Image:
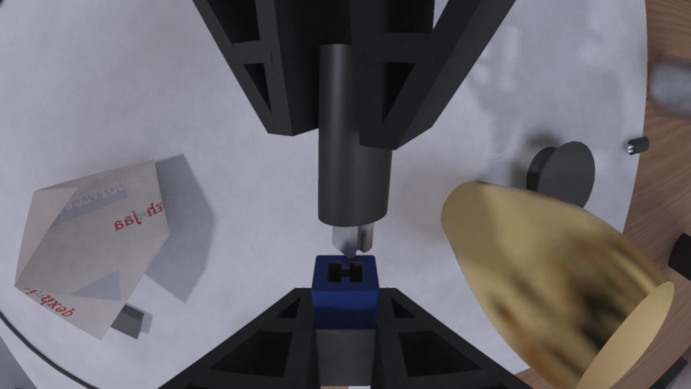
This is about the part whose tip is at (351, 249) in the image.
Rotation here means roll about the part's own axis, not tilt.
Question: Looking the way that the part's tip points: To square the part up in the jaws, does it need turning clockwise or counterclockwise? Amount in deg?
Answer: 25° counterclockwise
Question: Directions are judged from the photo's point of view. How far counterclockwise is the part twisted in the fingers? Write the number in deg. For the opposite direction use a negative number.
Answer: -25
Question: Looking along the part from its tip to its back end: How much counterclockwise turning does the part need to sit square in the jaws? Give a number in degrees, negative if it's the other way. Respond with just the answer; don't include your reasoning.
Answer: -25
